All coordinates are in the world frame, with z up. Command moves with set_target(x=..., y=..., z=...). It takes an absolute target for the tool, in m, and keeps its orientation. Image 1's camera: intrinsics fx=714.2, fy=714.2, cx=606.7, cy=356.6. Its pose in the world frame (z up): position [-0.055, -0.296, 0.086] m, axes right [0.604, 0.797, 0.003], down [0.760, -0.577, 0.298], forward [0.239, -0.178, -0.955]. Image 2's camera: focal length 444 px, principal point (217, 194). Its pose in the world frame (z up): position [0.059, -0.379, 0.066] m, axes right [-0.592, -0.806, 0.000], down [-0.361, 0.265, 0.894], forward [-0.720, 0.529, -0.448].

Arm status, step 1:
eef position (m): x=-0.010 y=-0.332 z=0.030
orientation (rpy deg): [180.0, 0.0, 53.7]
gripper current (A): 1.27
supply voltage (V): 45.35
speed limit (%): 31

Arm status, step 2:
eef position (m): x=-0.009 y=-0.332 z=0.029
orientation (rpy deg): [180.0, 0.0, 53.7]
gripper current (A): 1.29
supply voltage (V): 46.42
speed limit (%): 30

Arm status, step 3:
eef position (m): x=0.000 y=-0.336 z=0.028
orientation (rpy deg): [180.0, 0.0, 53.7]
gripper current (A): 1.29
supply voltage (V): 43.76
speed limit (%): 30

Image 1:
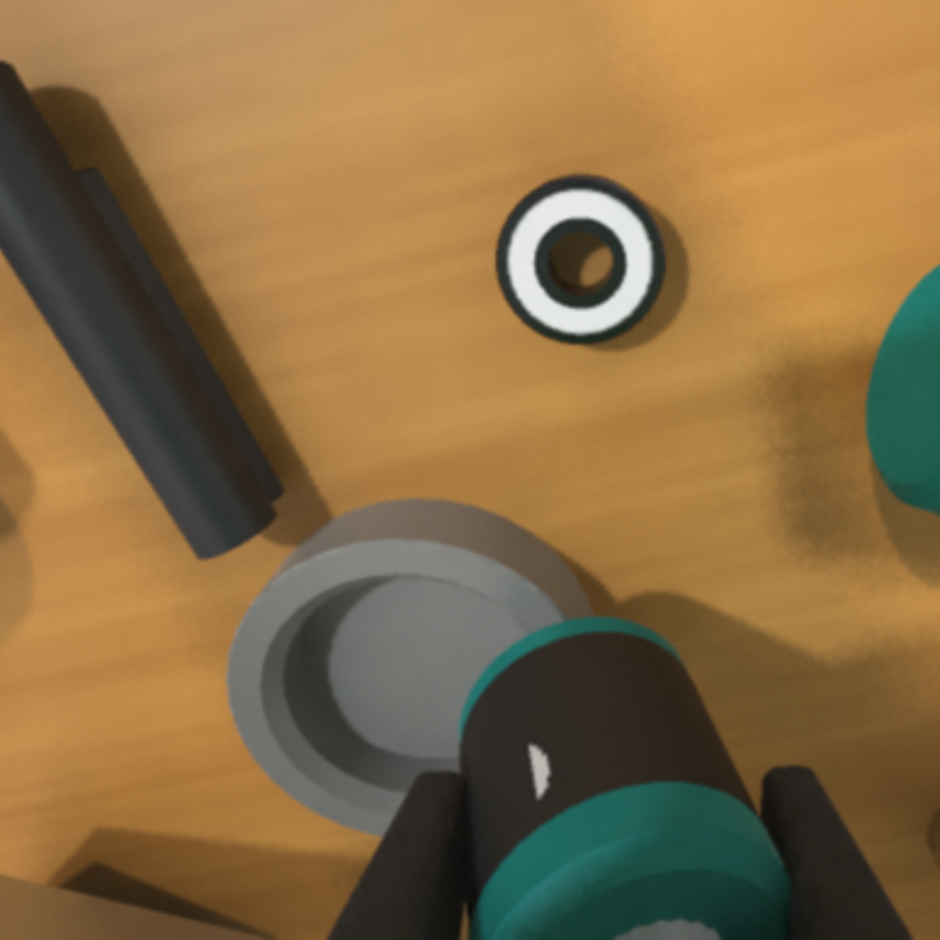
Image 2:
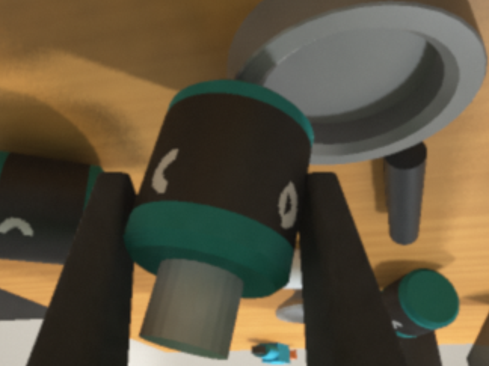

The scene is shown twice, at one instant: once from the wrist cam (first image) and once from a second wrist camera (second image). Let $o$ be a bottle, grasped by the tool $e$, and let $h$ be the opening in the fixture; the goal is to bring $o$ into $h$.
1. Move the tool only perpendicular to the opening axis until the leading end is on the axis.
set_target(x=-0.011, y=-0.354, z=0.028)
